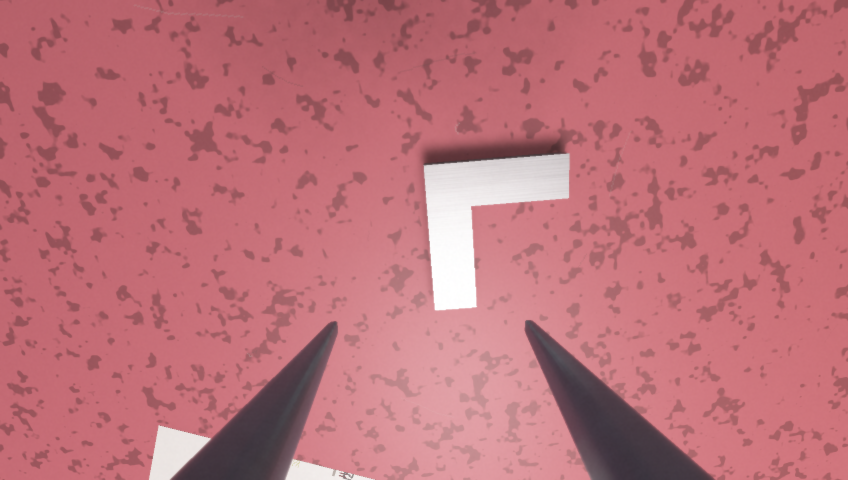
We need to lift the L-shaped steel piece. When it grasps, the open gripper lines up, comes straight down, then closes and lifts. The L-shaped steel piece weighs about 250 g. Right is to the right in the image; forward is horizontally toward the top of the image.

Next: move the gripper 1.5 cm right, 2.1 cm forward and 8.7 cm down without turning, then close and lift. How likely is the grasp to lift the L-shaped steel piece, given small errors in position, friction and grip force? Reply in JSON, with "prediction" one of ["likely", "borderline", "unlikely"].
{"prediction": "likely"}

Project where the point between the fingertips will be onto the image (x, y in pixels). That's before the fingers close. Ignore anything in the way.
(456, 216)

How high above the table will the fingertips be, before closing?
0.7 cm

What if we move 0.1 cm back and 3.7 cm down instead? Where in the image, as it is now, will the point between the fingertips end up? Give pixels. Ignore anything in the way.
(429, 289)

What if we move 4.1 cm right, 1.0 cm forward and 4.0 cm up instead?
(590, 363)

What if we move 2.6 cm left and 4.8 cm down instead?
(372, 278)

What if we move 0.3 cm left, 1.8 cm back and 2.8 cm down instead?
(422, 333)
